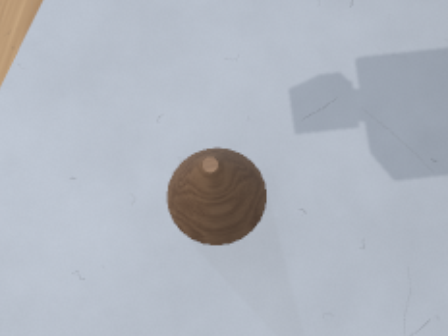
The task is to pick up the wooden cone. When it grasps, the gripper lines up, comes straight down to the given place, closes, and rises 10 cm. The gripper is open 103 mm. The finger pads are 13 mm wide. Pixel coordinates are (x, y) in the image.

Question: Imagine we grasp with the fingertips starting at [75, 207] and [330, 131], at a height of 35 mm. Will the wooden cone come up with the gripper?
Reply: Yes.
